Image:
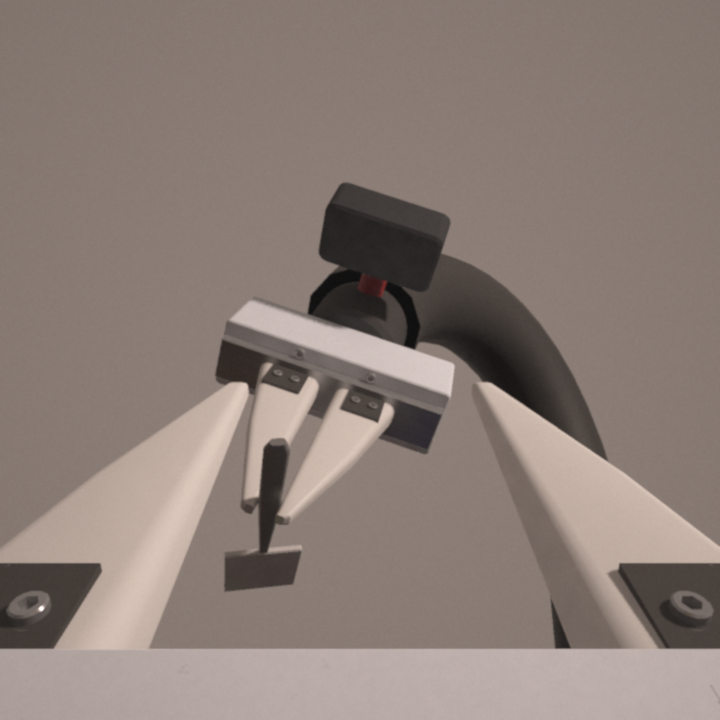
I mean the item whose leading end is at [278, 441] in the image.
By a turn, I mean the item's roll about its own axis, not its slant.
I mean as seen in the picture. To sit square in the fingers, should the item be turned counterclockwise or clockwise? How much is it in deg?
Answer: 26 degrees clockwise

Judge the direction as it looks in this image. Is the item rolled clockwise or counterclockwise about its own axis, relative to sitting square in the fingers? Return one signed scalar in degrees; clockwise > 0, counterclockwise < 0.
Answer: -26

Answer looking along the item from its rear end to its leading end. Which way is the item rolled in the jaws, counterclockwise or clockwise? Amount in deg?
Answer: 26 degrees clockwise
